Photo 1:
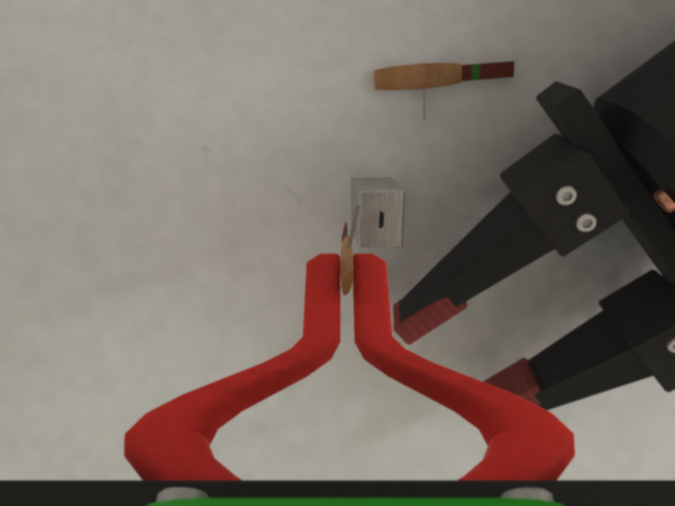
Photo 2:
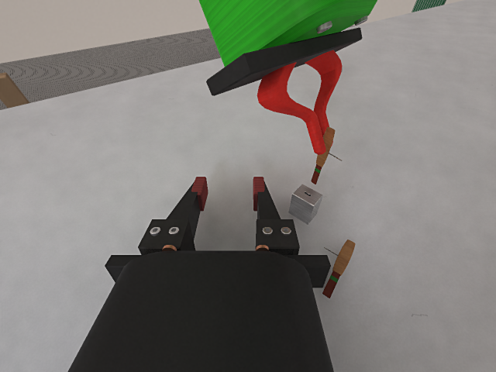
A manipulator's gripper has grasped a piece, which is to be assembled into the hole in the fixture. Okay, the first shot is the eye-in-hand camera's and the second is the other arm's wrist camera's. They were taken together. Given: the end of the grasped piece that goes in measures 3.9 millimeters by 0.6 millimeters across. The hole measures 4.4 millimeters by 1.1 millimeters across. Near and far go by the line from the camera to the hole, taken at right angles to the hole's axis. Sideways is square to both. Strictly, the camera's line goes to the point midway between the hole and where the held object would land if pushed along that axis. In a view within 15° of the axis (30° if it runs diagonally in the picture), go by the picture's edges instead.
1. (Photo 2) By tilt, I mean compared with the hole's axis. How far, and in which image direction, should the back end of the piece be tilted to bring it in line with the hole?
2° to the left

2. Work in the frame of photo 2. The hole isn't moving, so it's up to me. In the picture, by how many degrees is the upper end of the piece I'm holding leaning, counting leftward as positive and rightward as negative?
-2°

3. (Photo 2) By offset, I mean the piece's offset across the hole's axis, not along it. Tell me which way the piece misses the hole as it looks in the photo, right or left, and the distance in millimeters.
Right, 1.3 millimeters

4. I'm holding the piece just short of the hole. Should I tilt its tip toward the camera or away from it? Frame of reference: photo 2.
Away from the camera.

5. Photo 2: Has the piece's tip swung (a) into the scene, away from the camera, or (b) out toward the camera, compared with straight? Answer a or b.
b

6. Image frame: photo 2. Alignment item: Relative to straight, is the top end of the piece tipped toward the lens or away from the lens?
The top end is tipped 4° away from the lens.

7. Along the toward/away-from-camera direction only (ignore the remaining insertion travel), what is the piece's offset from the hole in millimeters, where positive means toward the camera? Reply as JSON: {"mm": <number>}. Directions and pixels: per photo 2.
{"mm": -9.1}

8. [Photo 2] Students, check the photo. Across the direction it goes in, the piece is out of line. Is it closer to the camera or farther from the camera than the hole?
Farther

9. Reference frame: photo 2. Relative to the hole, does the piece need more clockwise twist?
No.
